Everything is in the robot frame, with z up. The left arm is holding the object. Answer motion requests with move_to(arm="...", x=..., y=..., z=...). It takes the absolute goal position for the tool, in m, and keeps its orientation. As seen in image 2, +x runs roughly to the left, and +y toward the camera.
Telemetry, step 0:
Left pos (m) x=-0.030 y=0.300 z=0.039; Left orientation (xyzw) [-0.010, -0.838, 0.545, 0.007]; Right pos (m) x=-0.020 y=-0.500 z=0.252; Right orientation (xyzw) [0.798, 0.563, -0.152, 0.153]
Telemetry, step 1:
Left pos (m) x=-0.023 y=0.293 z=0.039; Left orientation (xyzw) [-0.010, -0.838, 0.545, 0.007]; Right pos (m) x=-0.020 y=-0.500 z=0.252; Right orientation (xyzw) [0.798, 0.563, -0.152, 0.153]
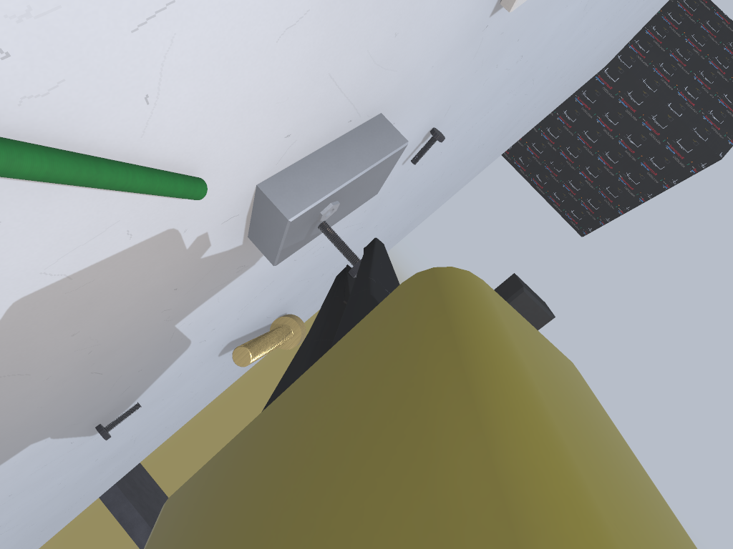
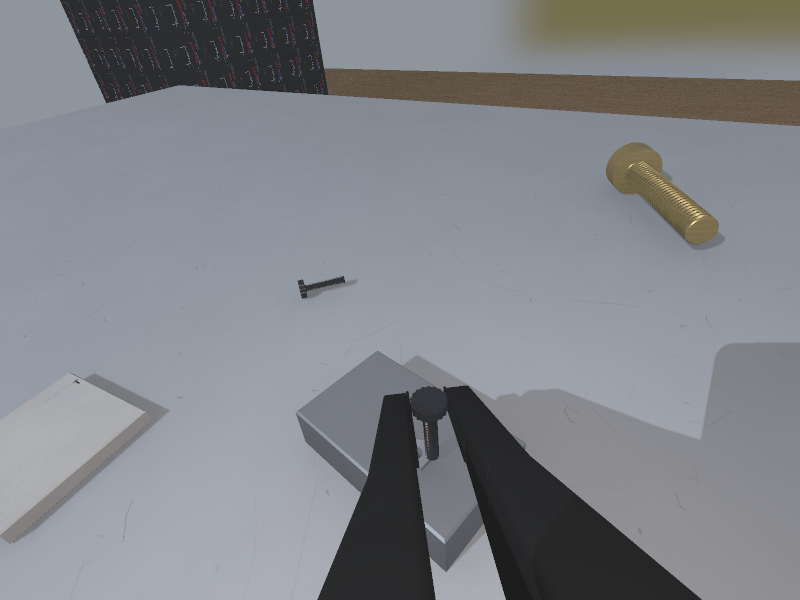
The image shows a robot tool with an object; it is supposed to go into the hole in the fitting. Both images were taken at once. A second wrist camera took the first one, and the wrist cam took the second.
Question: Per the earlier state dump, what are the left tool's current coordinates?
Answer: x=-0.023 y=0.293 z=0.039
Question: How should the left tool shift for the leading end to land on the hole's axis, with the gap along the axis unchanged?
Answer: move_to(arm="left", x=-0.018, y=0.291, z=0.039)
